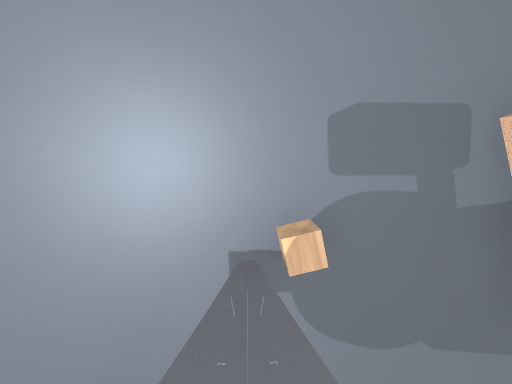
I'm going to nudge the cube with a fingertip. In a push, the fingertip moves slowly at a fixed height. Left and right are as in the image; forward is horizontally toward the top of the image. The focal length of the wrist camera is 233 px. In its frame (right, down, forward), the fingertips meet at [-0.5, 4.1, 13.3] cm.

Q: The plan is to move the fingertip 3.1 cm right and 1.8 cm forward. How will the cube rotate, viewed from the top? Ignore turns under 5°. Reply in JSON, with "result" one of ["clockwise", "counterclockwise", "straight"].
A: {"result": "clockwise"}
